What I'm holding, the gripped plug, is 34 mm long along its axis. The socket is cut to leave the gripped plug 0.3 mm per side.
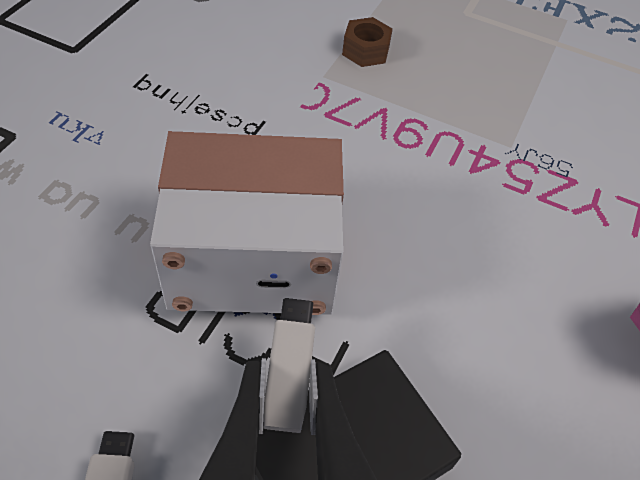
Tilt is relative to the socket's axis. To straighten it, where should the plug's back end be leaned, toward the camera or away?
It should be leaned toward the camera.
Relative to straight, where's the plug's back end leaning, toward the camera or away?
It's leaning away from the camera.
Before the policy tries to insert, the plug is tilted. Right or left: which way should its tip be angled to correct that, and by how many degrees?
Left, 6 degrees
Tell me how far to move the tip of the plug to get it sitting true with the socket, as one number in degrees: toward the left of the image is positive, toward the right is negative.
6°
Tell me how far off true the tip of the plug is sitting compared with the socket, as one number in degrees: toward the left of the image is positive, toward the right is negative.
-6°
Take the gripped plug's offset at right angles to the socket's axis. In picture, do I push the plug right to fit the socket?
No
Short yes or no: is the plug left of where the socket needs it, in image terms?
No
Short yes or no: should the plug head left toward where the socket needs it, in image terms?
Yes
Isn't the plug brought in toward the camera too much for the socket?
Yes
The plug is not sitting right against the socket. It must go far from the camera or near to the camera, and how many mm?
Far from the camera, by 3 mm.
